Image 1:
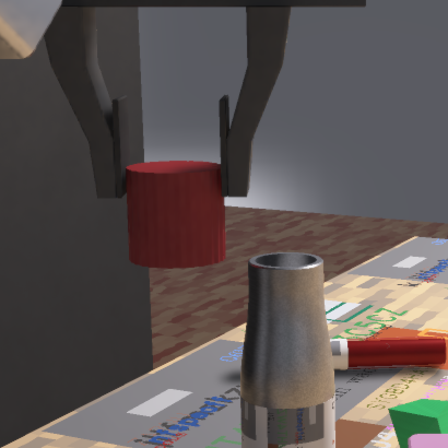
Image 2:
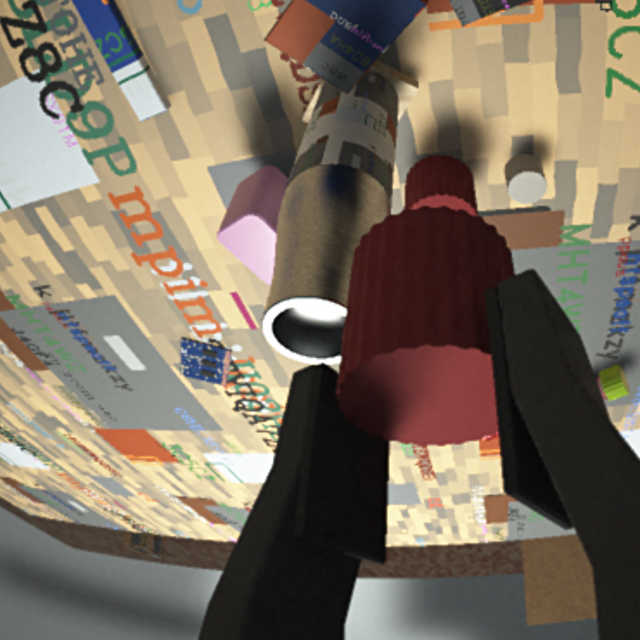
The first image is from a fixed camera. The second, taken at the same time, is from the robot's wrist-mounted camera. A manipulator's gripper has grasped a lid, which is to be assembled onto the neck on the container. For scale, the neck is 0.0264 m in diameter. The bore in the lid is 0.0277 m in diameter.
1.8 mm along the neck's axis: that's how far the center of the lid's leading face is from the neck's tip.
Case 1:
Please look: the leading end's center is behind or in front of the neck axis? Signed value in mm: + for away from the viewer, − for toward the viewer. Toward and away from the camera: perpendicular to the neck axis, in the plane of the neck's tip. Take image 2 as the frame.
-27.5
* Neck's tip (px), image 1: [285, 260]
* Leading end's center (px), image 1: [177, 258]
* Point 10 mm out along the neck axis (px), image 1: [285, 231]
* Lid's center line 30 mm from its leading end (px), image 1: [175, 171]
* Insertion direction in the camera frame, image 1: [0.00, 0.97, 0.22]
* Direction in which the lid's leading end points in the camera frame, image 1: [-0.01, 0.98, 0.22]
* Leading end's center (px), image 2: [432, 268]
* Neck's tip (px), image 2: [313, 333]
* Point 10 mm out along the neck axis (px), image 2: [308, 367]
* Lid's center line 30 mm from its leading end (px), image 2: [434, 395]
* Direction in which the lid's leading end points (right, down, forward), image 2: [0.01, -0.76, 0.65]
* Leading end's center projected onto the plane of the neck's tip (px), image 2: [432, 262]
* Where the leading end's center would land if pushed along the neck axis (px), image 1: [178, 263]
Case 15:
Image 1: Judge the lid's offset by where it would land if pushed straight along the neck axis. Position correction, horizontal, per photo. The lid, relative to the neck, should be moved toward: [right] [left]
Right
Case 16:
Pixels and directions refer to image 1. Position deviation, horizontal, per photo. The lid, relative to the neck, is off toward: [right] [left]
Left
